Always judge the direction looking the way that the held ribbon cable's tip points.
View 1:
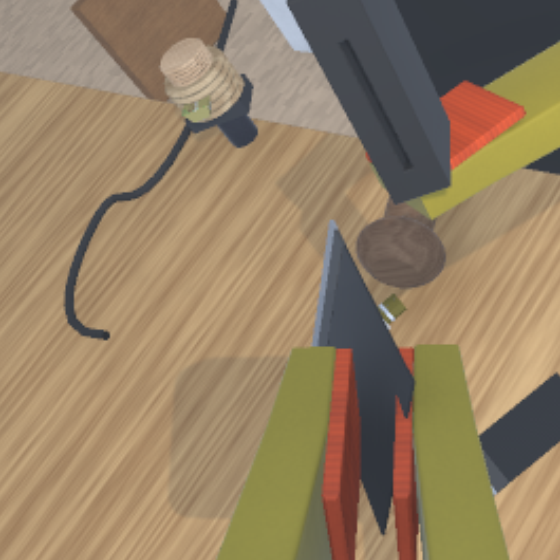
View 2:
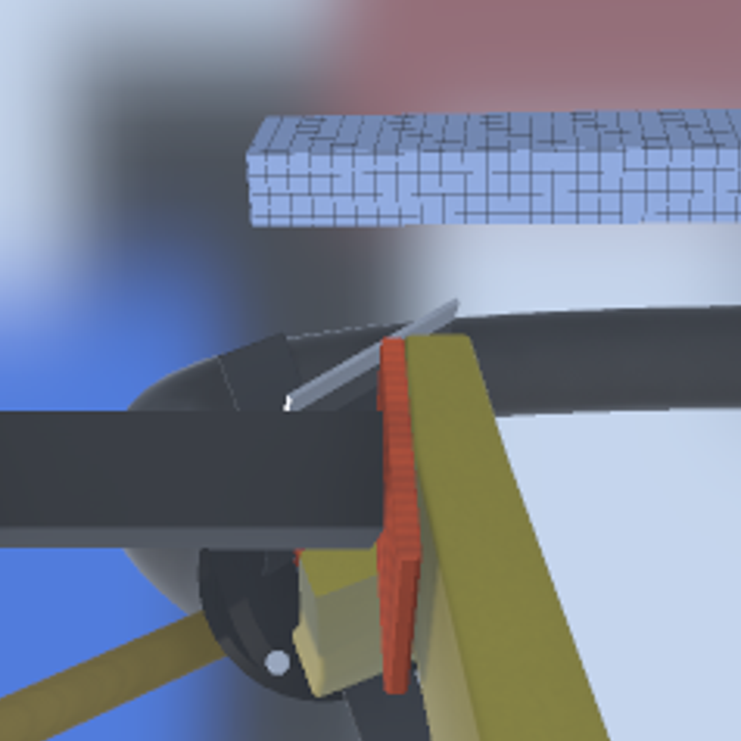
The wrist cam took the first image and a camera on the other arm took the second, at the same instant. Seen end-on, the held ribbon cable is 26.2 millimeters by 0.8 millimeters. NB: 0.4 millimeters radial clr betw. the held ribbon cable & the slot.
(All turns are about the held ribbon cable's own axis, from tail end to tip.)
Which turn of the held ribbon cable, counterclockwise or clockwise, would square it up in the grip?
counterclockwise

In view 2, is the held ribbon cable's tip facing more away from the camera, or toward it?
toward
